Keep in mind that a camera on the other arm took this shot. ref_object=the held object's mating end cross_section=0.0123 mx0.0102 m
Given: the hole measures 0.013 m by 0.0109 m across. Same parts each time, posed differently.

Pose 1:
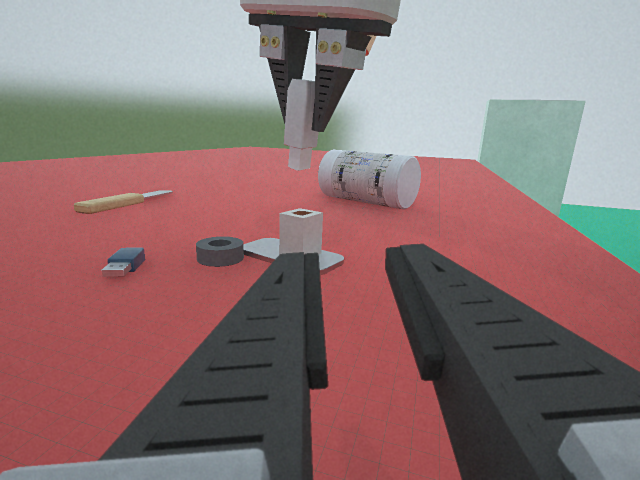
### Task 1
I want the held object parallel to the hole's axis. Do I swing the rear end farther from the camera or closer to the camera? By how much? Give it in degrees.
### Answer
9 degrees farther
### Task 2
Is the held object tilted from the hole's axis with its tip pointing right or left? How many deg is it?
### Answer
4 degrees left

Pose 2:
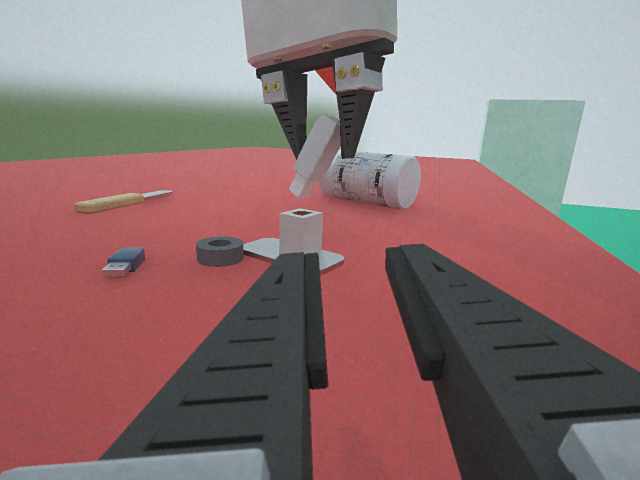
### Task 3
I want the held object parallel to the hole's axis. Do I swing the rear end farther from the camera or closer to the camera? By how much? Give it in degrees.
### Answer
14 degrees farther
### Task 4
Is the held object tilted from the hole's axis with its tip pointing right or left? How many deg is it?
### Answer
24 degrees left

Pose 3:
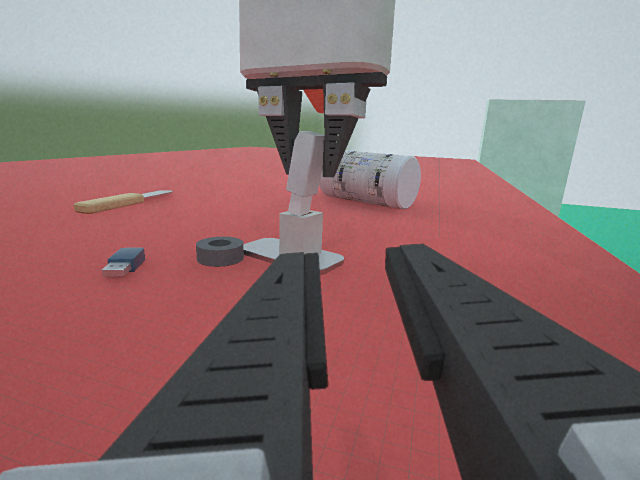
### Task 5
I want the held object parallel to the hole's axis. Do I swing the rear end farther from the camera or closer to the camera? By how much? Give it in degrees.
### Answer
7 degrees farther
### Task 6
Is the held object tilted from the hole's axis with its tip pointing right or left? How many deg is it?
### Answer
9 degrees left

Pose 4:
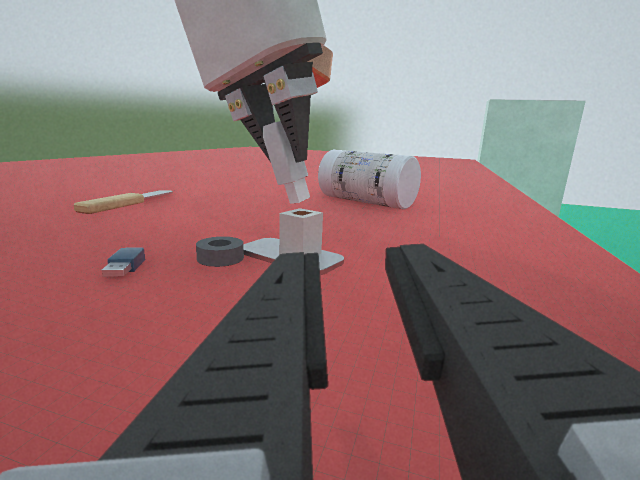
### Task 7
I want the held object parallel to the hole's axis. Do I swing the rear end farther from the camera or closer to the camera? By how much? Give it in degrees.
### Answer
1 degree closer
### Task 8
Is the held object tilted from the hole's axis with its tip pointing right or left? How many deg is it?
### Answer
18 degrees right

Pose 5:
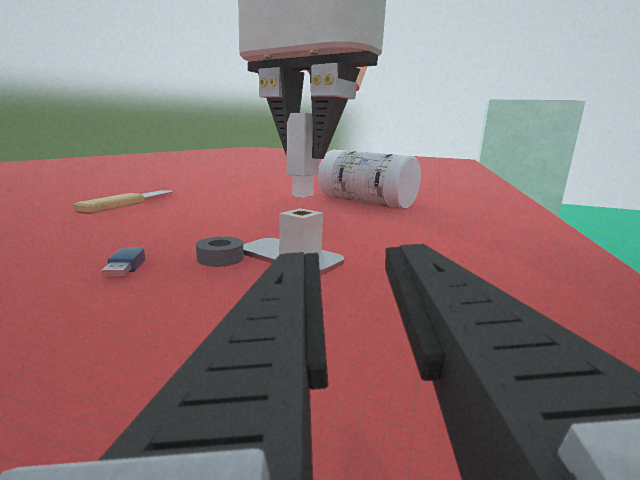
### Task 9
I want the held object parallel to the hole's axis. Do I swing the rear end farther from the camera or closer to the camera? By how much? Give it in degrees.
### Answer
0 degrees
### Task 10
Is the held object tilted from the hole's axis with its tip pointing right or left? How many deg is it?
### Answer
0 degrees

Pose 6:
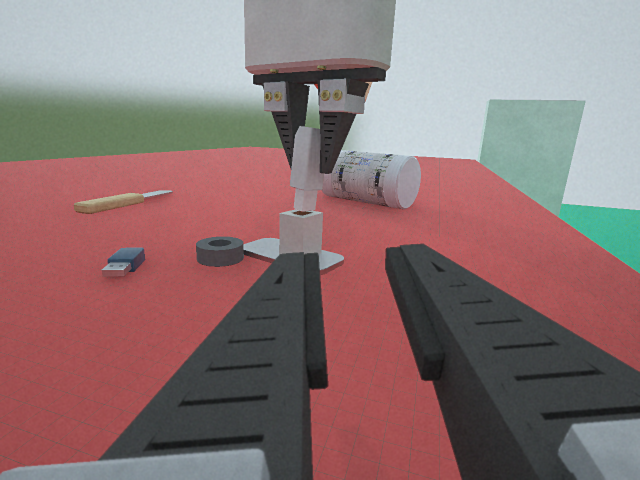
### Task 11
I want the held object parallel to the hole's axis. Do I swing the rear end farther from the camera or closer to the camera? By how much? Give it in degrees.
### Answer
0 degrees
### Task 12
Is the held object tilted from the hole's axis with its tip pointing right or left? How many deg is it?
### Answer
5 degrees left

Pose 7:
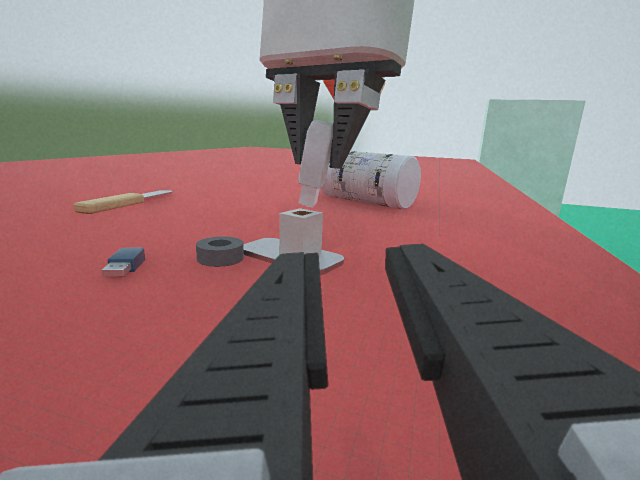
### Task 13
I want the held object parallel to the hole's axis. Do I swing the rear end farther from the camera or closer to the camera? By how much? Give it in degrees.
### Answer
8 degrees farther
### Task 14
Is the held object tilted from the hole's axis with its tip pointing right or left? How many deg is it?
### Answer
9 degrees left

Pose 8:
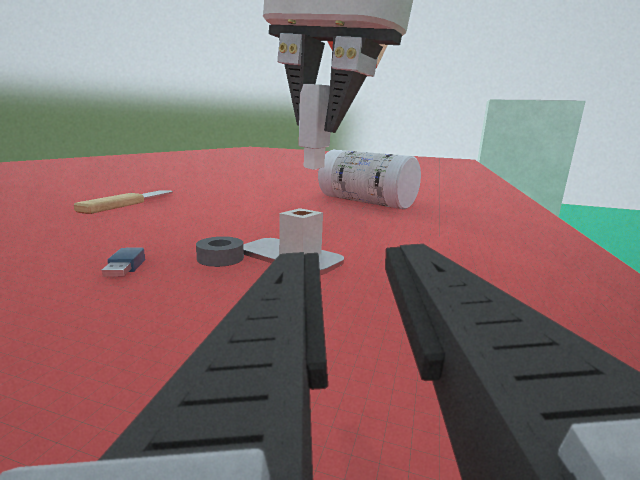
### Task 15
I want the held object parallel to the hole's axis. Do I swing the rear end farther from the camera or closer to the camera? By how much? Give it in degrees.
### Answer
7 degrees farther
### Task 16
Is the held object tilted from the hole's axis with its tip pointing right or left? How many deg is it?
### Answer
1 degree left
